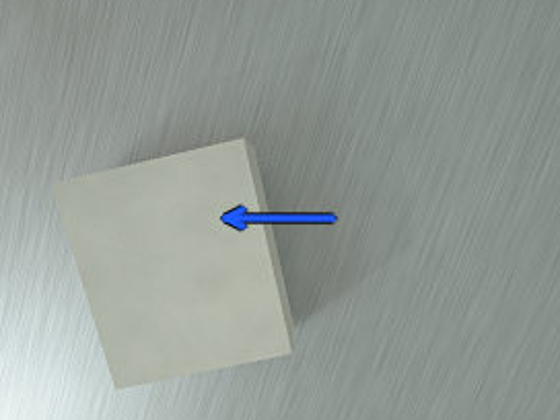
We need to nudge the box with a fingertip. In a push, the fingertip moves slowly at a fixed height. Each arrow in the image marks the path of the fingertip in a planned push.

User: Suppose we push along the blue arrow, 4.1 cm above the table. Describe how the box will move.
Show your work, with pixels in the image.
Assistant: The push goes from (332, 218) to (226, 218).
In the image, it goes mostly left.
The center of mass is at (187, 264). Projected to the push's height, it's at (183, 266).
The push's line passes above the center of mass.
Pushing left, above the center of mass, turns it counterclockwise.
Answer: It slides, and turns counterclockwise by about 10° (seen from above).
